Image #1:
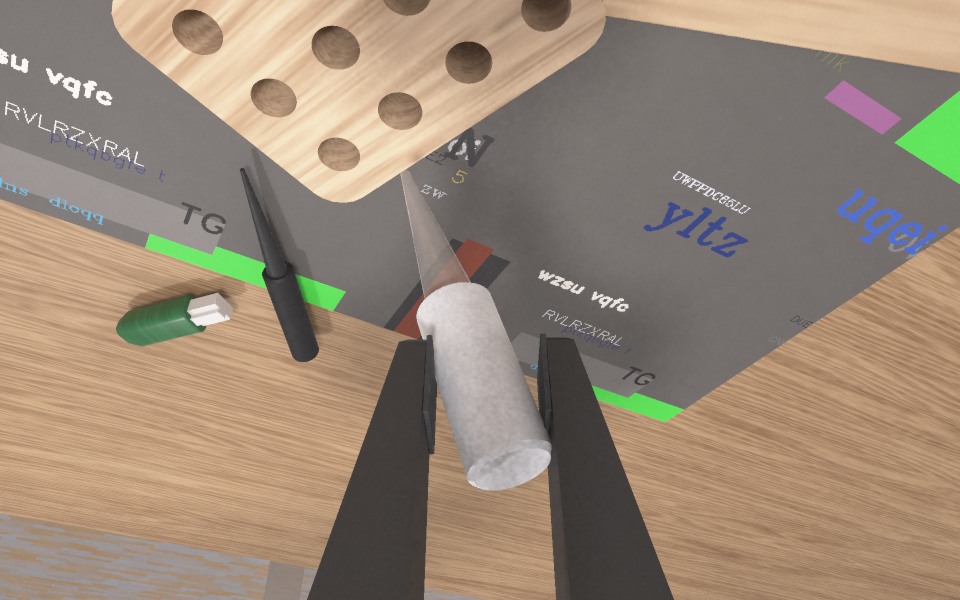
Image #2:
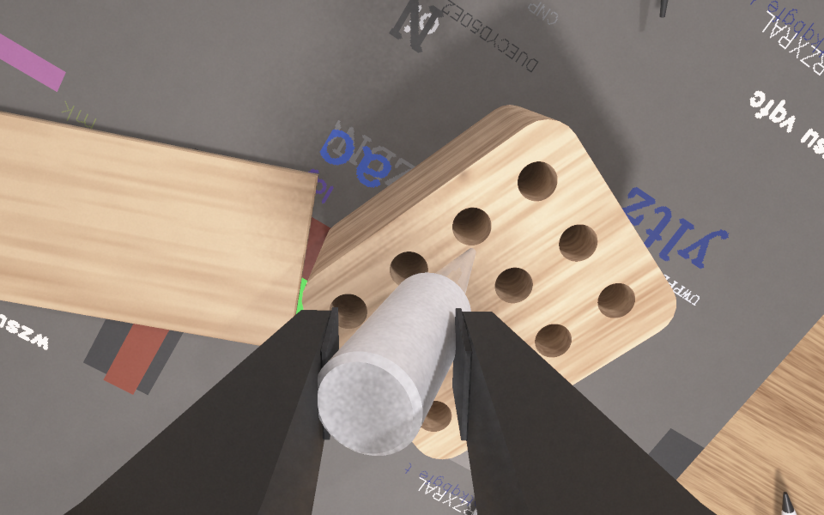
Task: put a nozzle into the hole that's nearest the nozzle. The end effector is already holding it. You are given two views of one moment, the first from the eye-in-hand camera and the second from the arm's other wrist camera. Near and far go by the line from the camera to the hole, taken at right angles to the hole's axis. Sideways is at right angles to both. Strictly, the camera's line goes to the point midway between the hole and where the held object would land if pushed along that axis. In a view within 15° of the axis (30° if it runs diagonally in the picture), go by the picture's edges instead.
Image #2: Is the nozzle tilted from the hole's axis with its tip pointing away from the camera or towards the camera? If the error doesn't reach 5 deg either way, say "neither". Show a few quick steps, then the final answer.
Tip at (471, 252)
50 mm back along its center line: (418, 329)
If it were straight, that would be at (505, 340)
The difference has a component of 36.3 px towards the camera
At about 5.4 px/mm, that's 36.3 / 5.4 = 6.7 mm
Its rear end leans asin(6.7 / 50) = 8° that way, so its tip points away from the camera
=> away

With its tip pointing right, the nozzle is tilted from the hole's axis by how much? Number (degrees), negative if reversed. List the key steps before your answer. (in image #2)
Tip at (471, 252)
50 mm back along its center line: (418, 329)
If it were straight, that would be at (505, 340)
The difference has a component of 75.7 px left
At about 5.89 px/mm, that's 75.7 / 5.89 = 12.9 mm
Its rear end leans asin(12.9 / 50) = 15° that way, so its tip points right
=> +15

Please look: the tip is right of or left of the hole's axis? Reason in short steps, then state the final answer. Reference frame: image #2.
Tip at (471, 252), hole at (471, 226)
Gap along the axis ≈ 24.4 mm
Pushed straight in, it lands at (462, 226)
Its miss has a component of 9.2 px left
Scale that way ≈ 3.54 px/mm
Offset = 9.2 / 3.54 = 2.6 mm
=> left
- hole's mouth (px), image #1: (400, 111)
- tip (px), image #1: (405, 173)
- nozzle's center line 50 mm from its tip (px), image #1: (466, 341)
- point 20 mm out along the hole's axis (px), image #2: (480, 246)
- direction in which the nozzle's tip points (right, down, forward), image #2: [0.27, -0.27, 0.92]
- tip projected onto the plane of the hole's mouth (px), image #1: (411, 111)

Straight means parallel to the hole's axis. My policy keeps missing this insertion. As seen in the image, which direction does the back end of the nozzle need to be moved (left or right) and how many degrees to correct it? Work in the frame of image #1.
Left, 17 degrees
